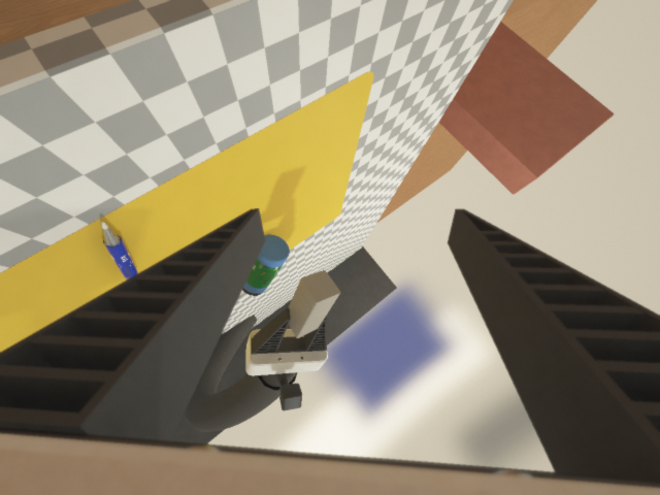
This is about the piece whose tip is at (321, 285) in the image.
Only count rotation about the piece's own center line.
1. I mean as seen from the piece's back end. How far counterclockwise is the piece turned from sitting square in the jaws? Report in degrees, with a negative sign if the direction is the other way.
-24
